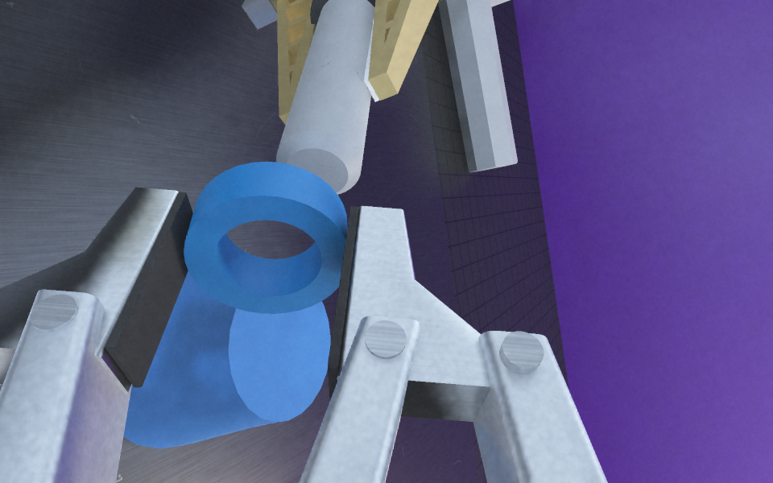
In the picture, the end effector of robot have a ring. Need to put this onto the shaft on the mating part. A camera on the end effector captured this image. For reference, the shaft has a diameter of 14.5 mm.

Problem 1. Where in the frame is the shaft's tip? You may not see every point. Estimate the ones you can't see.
[317, 173]

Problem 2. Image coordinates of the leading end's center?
[272, 223]

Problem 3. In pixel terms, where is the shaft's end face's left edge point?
[286, 164]

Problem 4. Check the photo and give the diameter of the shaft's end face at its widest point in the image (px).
63 px

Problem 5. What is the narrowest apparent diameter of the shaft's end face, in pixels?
46 px

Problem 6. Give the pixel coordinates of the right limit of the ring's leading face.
[344, 236]

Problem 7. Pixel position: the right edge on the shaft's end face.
[347, 181]

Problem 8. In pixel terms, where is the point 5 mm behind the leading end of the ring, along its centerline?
[270, 245]

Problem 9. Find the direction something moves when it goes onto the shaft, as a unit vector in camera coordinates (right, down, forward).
[0.06, -0.75, 0.66]

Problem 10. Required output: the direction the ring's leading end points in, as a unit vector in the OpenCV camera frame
[-0.10, -0.66, 0.74]

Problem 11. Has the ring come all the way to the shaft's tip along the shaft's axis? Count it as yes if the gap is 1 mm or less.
No

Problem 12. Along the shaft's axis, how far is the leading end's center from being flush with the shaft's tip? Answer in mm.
10.6 mm

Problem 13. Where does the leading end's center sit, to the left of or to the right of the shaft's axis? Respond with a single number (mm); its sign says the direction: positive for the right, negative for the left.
-4.9

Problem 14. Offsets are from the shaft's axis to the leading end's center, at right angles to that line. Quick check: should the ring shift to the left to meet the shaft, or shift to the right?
It should shift to the right.

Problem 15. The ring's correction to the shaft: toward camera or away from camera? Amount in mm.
Toward camera, 3.1 mm.

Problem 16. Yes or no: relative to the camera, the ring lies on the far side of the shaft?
Yes

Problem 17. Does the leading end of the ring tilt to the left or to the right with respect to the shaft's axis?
Left

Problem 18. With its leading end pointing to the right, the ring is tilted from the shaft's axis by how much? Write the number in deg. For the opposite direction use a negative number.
-6

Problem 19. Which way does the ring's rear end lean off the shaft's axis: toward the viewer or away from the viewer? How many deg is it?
Toward, 10°

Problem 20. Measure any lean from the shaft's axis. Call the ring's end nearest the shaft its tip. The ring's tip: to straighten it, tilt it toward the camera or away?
Toward, by 10°.

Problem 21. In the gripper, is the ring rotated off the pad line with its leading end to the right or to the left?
Left
